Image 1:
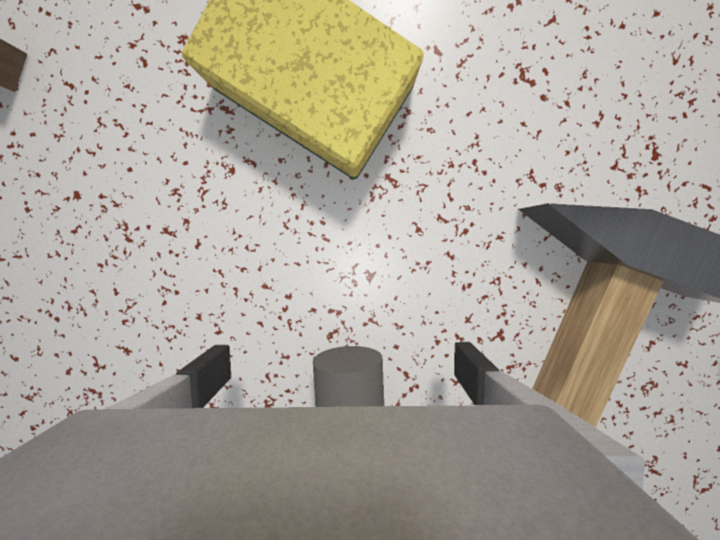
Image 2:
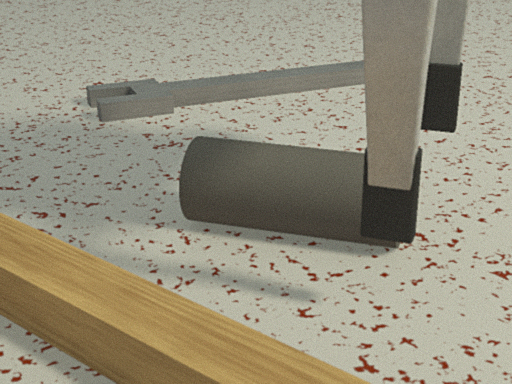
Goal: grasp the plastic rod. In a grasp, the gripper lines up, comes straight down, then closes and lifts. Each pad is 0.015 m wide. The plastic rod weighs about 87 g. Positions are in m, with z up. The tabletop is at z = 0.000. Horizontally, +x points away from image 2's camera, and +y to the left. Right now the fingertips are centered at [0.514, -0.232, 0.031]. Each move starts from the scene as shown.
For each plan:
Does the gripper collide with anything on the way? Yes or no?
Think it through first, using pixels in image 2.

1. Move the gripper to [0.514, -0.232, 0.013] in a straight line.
Path of the gripper's tip: [415, 173] to [412, 214]
Height above the table: 0.031 m to 0.013 m
Nothing is in the way.
Answer: No

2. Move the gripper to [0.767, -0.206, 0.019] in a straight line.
Path of the gripper's tip: [415, 173] to [309, 54]
Height above the table: 0.031 m to 0.019 m
After 0.042 m, a finger hits the plastic rod at [343, 184].
Answer: Yes
